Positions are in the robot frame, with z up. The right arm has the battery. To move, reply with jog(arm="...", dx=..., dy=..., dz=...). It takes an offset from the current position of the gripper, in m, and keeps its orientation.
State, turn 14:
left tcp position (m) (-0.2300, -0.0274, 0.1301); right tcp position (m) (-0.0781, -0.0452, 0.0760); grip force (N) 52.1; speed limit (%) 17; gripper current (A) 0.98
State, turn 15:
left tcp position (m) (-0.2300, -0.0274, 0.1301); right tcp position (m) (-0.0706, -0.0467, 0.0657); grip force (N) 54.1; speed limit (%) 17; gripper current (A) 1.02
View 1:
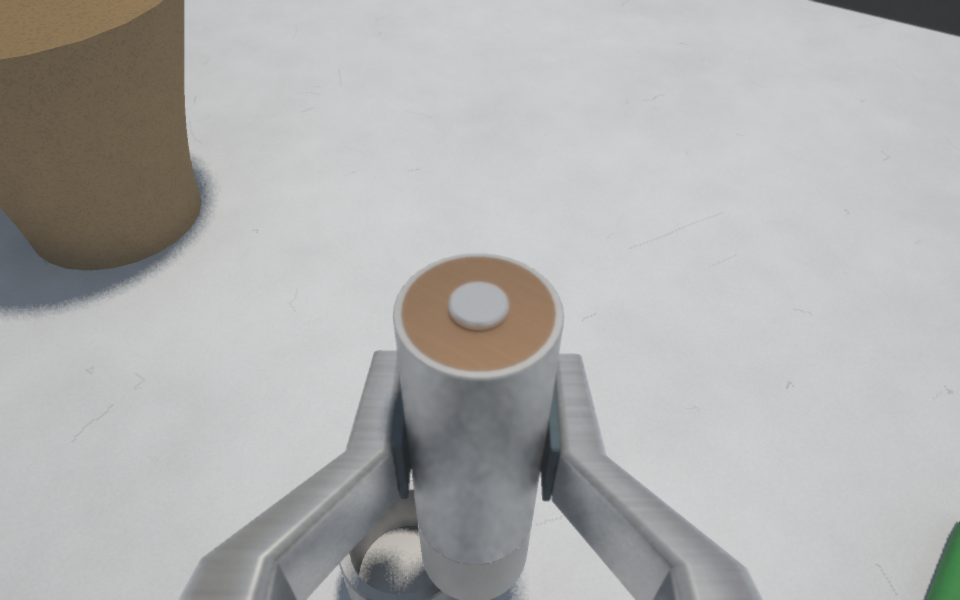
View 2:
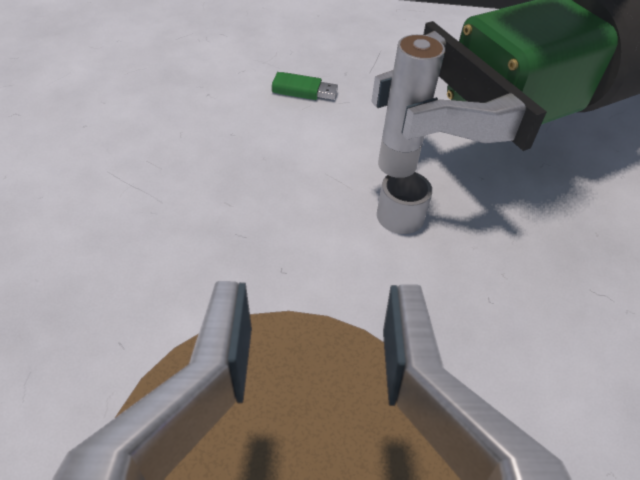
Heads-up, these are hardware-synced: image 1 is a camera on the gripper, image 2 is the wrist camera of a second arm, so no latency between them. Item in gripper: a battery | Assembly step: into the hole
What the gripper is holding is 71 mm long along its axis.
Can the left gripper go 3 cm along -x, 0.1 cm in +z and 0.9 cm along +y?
jog(arm="left", dx=-0.0300, dy=0.0090, dz=0.0010)

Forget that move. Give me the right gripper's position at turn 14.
(-0.0781, -0.0452, 0.0760)
